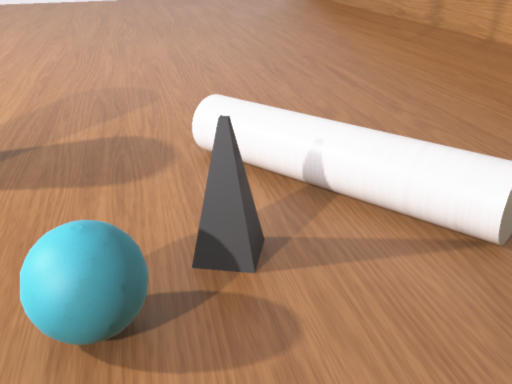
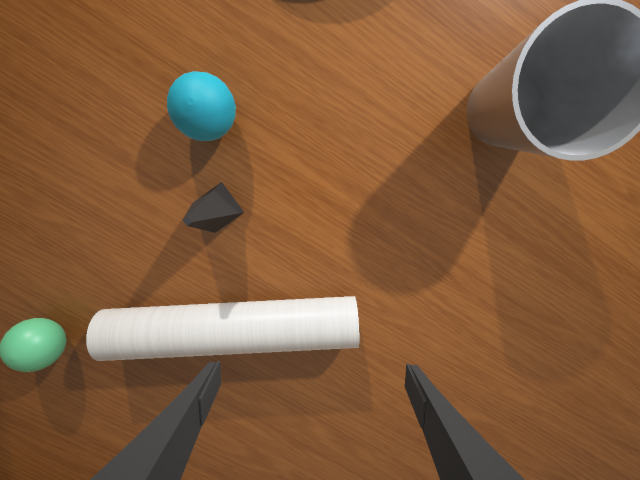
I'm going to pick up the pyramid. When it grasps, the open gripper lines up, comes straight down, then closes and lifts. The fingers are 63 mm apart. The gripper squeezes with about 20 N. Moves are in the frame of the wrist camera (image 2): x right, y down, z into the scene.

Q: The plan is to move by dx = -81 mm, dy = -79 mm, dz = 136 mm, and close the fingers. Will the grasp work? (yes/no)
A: no

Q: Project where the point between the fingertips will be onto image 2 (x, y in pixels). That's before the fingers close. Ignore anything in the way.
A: [206, 194]

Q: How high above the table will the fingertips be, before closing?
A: 30 mm

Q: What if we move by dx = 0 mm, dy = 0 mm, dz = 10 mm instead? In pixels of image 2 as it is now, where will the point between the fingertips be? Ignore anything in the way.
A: [313, 362]

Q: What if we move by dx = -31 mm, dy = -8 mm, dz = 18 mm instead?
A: [234, 336]
